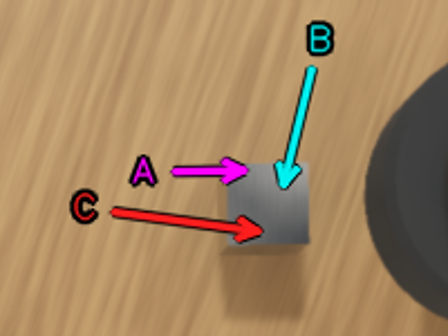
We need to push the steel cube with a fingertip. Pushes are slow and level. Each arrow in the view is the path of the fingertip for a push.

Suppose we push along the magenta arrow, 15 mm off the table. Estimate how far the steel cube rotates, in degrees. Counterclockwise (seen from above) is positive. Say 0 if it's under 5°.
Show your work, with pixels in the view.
The push goes from (175, 171) to (243, 170).
In the view, it goes mostly right.
The center of mass is at (262, 210).
The push's line passes above the center of mass.
Pushing right, above the center of mass, turns it clockwise.
Answer: -21
